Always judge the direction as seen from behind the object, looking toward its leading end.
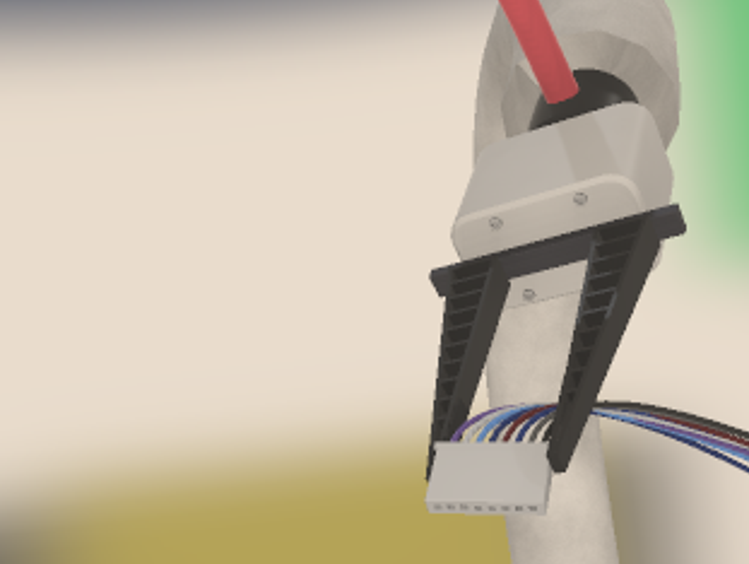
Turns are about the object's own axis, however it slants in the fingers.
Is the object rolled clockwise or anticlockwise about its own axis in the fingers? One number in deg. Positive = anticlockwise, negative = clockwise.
14
